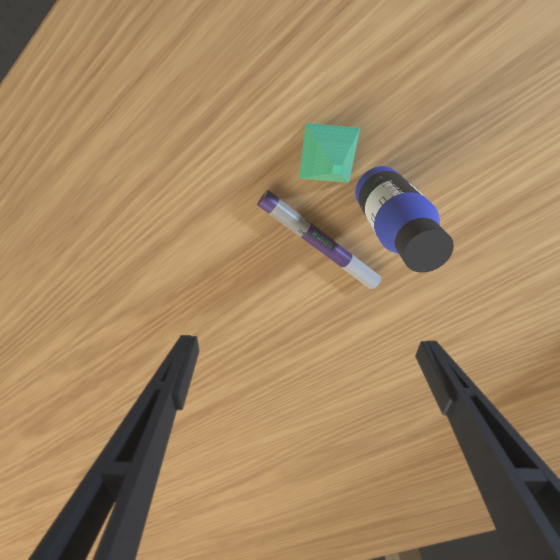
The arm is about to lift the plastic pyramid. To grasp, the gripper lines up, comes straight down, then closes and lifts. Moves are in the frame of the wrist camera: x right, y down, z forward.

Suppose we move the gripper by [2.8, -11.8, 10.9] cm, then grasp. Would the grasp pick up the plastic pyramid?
Yes
